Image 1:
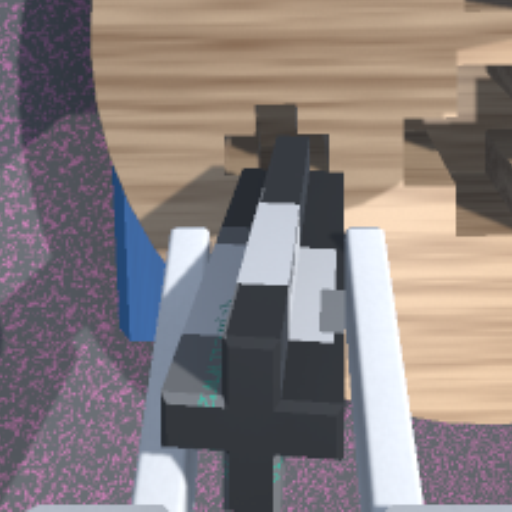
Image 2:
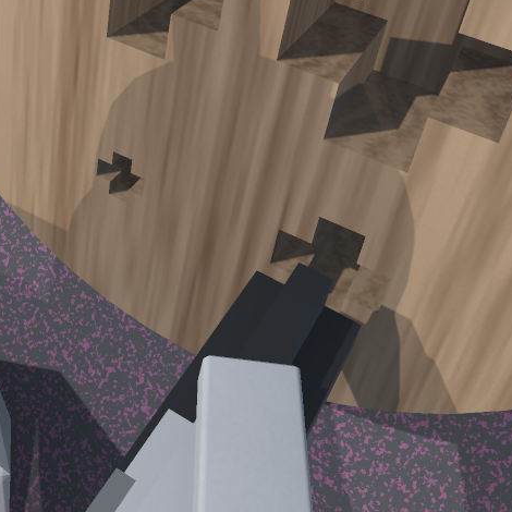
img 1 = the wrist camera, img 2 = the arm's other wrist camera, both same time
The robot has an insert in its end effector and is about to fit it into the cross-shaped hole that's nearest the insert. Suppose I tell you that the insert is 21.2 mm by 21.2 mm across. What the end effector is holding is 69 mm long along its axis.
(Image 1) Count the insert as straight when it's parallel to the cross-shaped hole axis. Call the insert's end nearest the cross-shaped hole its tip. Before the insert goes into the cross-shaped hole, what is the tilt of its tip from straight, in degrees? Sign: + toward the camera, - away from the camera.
-3°
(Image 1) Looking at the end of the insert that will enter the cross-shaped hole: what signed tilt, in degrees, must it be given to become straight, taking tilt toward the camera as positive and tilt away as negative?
3°
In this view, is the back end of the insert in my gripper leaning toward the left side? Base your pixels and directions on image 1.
Yes
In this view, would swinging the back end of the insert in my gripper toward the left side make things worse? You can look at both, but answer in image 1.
Yes
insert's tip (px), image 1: [293, 184]
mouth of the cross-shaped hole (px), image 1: [276, 155]
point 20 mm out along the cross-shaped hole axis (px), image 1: [276, 195]
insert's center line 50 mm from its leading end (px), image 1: [268, 328]
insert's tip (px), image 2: [305, 305]
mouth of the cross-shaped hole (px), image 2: [328, 271]
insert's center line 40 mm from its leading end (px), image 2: [195, 489]
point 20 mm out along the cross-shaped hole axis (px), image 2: [292, 336]
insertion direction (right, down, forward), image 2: [0.42, -0.41, 0.81]
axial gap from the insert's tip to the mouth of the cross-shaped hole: 15 mm
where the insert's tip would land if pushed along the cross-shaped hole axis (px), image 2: [331, 258]
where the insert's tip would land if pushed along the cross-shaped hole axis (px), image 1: [292, 154]
